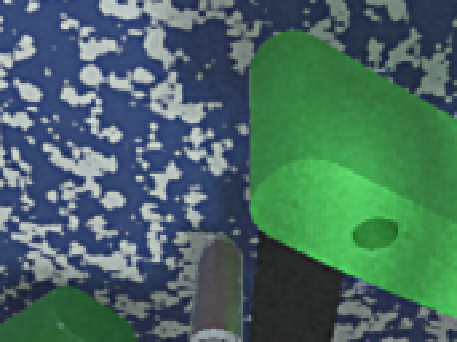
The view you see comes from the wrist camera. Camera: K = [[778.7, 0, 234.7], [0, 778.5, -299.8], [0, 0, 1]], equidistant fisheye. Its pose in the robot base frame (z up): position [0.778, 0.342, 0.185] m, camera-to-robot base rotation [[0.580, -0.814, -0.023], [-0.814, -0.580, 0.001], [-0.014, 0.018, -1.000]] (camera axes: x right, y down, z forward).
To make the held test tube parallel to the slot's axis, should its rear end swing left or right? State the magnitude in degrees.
left, 1°

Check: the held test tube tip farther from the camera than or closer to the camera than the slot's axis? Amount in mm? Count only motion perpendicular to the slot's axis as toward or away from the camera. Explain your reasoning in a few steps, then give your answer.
Tip at (221, 237), slot at (376, 237)
Gap along the axis ≈ 0.3 mm
Pushed straight in, it lands at (221, 236)
Its miss has a component of 15.8 px closer to the camera
Scale that way ≈ 3.55 px/mm
Offset = 15.8 / 3.55 = 4.5 mm
Answer: closer, 4.5 mm

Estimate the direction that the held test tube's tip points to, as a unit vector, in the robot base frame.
[-0.10, -0.07, -0.99]

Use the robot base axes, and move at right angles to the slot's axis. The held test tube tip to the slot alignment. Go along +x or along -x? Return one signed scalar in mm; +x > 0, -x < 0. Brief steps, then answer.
Move right ≈ 30.3 mm, along [0.66, -0.75, 0.00]
Move farther from the camera ≈ 4.4 mm, along [-0.75, -0.66, 0.00]
x: 30.3 × 0.66 + 4.4 × -0.75 = 16.7 mm
Answer: 16.7

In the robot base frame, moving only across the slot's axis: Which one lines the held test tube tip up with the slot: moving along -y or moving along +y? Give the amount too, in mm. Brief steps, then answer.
Move right ≈ 30.3 mm, along [0.66, -0.75, 0.00]
Move farther from the camera ≈ 4.4 mm, along [-0.75, -0.66, 0.00]
y: 30.3 × -0.75 + 4.4 × -0.66 = -25.6 mm
Answer: -y, 25.6 mm

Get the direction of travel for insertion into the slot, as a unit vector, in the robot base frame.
[0.00, 0.00, -1.00]

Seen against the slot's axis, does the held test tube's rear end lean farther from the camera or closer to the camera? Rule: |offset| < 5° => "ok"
closer

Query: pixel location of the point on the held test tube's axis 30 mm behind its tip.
(216, 328)

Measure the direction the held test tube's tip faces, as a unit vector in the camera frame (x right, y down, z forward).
[0.01, 0.11, 0.99]
